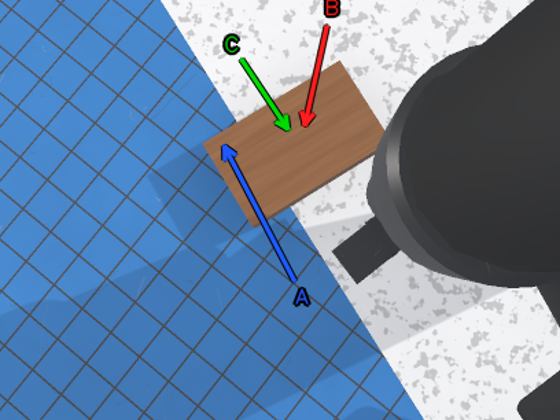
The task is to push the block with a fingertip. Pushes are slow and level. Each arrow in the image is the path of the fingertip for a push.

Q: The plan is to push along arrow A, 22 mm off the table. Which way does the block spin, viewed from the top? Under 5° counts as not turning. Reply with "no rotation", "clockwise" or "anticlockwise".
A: clockwise
